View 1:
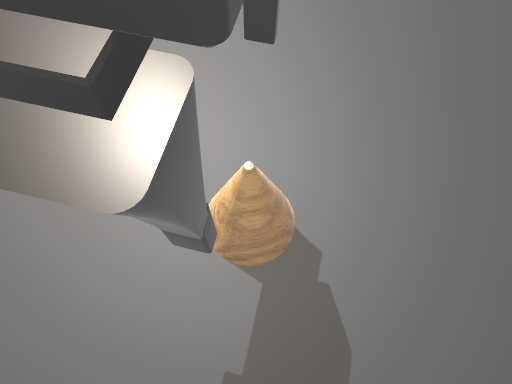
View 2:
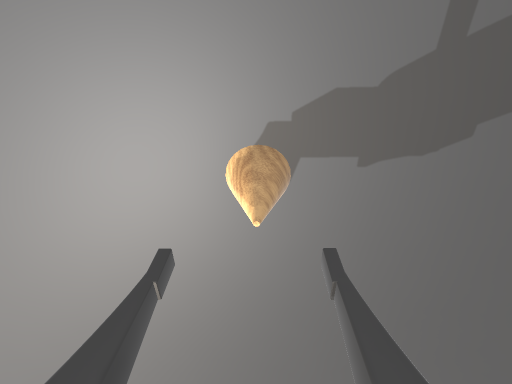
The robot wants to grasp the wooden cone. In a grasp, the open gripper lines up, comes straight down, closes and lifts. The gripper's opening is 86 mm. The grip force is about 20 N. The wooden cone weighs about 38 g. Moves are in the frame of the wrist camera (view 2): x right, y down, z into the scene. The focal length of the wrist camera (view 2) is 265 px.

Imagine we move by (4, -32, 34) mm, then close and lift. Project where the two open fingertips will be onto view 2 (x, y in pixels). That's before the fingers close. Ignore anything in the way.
(194, 199) and (315, 198)

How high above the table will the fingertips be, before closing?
47 mm

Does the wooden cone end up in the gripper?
Yes.
